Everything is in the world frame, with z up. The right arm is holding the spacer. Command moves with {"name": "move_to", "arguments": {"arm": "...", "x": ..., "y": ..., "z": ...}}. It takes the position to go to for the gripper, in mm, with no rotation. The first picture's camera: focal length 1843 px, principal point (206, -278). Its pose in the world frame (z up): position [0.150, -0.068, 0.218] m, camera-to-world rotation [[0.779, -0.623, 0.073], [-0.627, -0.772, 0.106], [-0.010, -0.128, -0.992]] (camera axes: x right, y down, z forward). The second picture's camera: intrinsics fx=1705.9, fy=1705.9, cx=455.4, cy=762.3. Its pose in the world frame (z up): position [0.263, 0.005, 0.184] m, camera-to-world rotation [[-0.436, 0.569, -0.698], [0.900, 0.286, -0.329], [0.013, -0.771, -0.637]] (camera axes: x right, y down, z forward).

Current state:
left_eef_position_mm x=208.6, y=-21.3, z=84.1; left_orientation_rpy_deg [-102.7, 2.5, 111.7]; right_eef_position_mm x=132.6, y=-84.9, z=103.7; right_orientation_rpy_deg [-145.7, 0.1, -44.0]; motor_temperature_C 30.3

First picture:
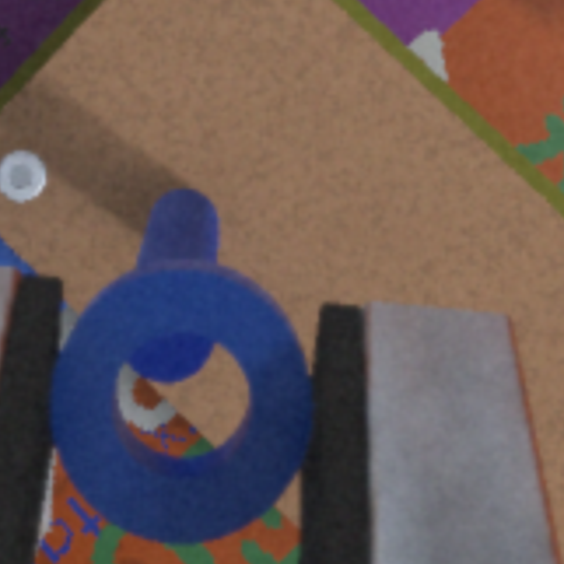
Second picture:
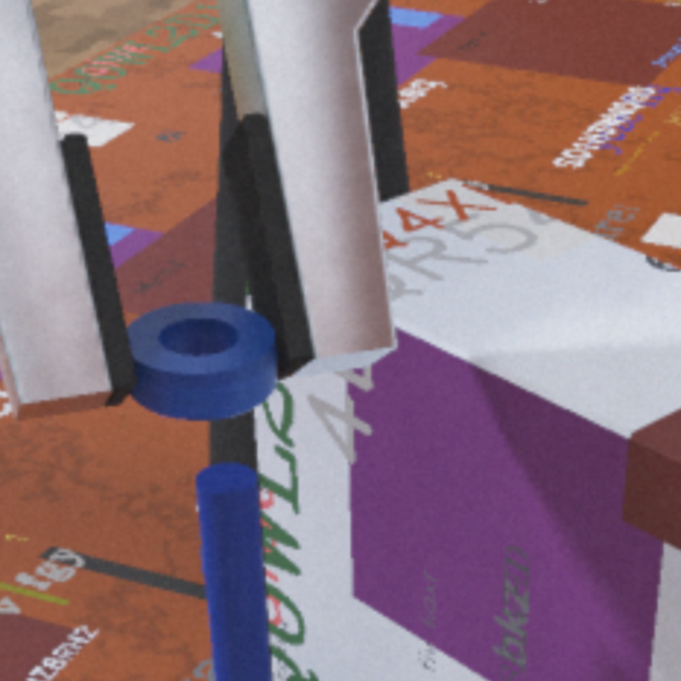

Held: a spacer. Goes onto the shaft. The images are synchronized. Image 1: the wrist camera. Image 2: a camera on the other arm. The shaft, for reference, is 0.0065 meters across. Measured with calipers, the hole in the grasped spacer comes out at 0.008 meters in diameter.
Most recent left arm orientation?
[-102.7, 2.5, 111.7]
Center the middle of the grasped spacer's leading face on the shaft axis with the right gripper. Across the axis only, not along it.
{"name": "move_to", "arguments": {"arm": "right", "x": 132.3, "y": -83.2, "z": 103.7}}
